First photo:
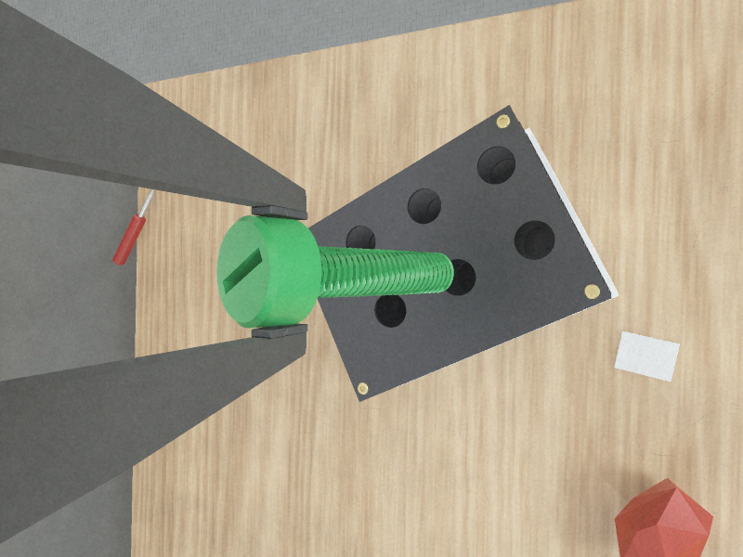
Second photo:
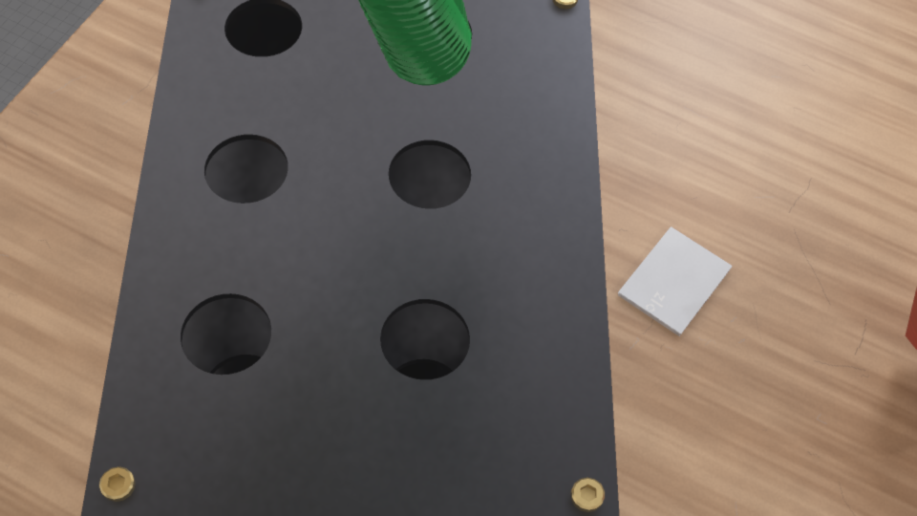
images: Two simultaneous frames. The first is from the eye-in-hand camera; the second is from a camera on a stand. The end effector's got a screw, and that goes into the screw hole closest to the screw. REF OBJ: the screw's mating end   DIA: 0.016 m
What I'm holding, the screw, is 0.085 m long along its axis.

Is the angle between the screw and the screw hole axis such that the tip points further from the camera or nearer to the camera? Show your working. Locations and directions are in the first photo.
Tip at (438, 272)
50 mm back along its center line: (341, 272)
If it were straight, that would be at (386, 273)
The difference has a component of 49.2 px further from the camera
At about 2.92 px/mm, that's 49.2 / 2.92 = 16.8 mm
Its back end leans asin(16.8 / 50) = 20° that way, so its tip points nearer to the camera
Final answer: Nearer
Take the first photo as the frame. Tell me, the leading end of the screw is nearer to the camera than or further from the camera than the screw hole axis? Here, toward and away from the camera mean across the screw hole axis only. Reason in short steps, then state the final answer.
The first photo: tip at (438, 272), screw hole at (457, 277)
The second photo: tip at (428, 45), screw hole at (429, 173)
Let g be the gap along the axis, d the offset away from the first photo's camera, and s the offset downward in the first photo
s ≈ -2.1 mm
In the first photo it looks 7.3 mm out along the axis: 0.27 g + 0.96 d + 0.02 s = 7.3
In the second photo it looks 22.7 mm out along the axis: 0.56 g - 0.76 d - 0.34 s = 22.7
Solving: g = 35.9 mm, d = -2.5 mm
Final answer: Nearer
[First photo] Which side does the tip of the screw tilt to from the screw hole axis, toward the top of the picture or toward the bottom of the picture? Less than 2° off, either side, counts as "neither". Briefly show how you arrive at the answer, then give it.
Tip at (438, 272)
50 mm back along its center line: (341, 272)
If it were straight, that would be at (386, 273)
The difference has a component of 2.0 px toward the top of the picture
At about 3.26 px/mm, that's 2.0 / 3.26 = 0.6 mm
Its back end leans asin(0.6 / 50) = 1° that way, so its tip points toward the bottom of the picture
Final answer: neither
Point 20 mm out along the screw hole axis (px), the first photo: (444, 277)
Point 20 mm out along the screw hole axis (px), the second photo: (431, 114)
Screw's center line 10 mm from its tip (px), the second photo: (420, 22)
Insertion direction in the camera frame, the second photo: [-0.04, 0.50, 0.87]
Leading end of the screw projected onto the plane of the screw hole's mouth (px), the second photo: (425, 160)
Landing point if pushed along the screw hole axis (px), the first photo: (462, 272)
